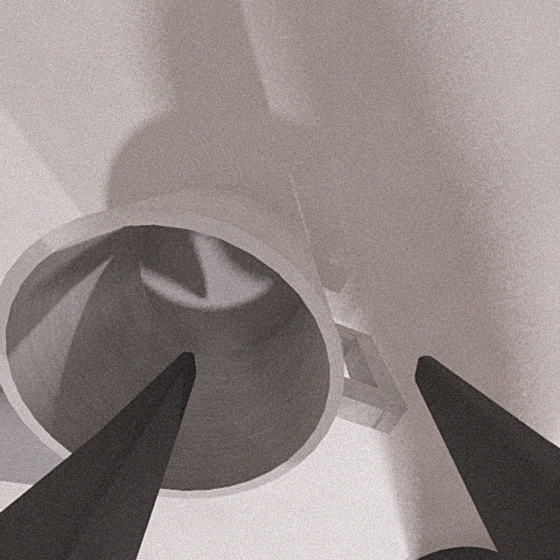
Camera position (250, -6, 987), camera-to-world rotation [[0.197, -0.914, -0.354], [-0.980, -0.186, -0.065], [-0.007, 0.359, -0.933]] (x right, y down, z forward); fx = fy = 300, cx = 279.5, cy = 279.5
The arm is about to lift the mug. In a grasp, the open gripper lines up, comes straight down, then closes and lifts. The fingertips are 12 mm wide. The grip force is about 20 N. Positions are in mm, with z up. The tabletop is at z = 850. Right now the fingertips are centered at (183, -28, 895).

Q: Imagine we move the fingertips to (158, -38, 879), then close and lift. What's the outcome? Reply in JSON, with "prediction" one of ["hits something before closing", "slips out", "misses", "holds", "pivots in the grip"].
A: {"prediction": "hits something before closing"}

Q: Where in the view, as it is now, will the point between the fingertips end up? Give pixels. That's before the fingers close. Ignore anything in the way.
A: (310, 392)
